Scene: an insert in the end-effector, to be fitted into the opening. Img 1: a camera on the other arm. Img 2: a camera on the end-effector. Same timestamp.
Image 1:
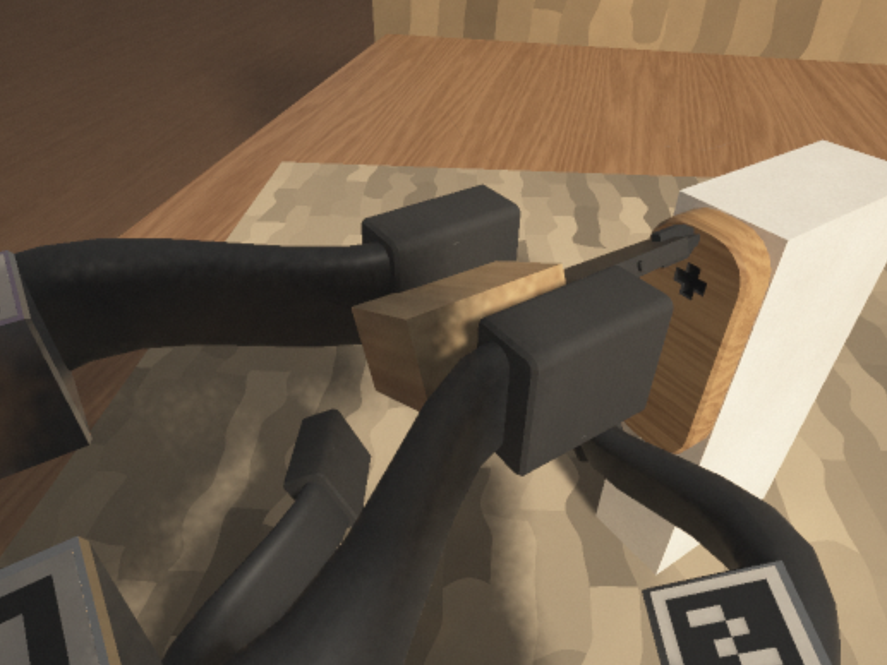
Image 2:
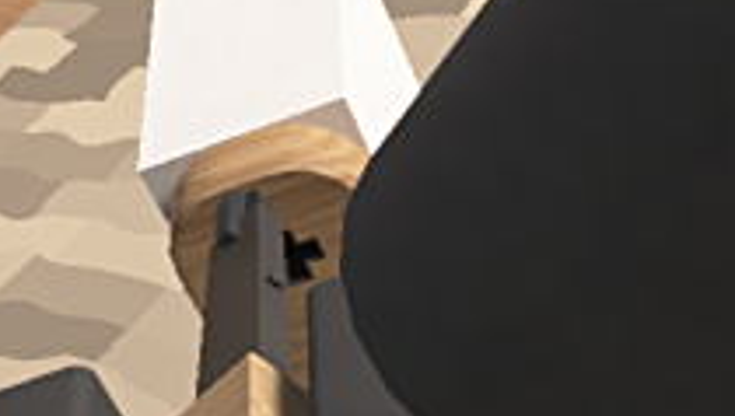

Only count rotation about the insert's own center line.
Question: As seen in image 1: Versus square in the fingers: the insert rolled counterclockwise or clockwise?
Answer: counterclockwise
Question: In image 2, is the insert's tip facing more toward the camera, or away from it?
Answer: away
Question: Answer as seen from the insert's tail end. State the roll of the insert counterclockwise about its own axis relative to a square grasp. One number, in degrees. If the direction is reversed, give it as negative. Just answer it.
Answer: 25.3
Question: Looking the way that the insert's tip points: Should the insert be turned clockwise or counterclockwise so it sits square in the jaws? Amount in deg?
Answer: clockwise, 25.3 degrees
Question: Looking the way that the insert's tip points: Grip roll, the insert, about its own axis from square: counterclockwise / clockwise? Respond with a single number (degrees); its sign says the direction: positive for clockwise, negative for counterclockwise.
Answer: -25.3
